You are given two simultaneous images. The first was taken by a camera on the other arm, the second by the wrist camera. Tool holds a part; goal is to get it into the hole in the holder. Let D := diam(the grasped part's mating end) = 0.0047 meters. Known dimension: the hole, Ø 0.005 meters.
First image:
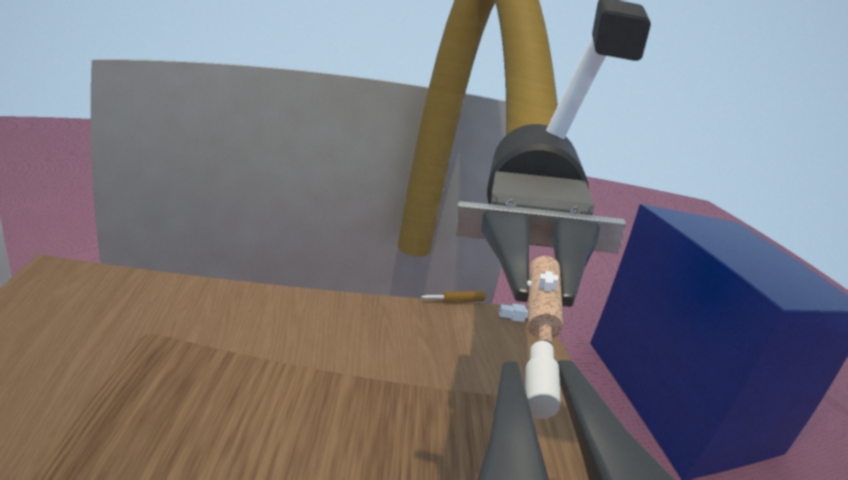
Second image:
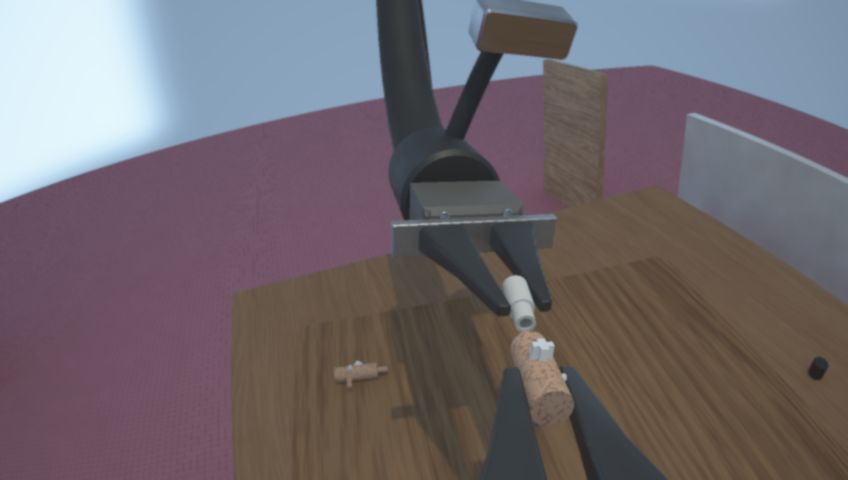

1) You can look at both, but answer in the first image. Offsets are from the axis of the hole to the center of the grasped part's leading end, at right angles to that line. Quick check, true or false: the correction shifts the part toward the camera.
True
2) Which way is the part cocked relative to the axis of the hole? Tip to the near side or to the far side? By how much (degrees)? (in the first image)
Far side, 8.3°
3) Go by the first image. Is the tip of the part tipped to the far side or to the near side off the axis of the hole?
Far side
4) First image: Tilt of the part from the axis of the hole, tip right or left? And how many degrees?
Left, 1.3°
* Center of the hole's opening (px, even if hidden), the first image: (541, 350)
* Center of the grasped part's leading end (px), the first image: (545, 343)
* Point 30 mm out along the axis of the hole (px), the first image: (540, 304)
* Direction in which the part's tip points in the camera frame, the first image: [-0.19, 0.55, -0.82]
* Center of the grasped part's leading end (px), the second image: (523, 335)
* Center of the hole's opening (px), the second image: (525, 324)
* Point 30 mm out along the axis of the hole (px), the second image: (540, 376)
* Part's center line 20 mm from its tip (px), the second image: (535, 364)
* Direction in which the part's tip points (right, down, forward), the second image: [0.00, -0.30, 0.95]
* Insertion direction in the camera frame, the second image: [0.01, -0.43, 0.90]
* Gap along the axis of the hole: 5.8 mm
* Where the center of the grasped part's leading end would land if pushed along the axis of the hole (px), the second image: (521, 326)
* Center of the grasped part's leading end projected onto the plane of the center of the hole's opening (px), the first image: (545, 353)
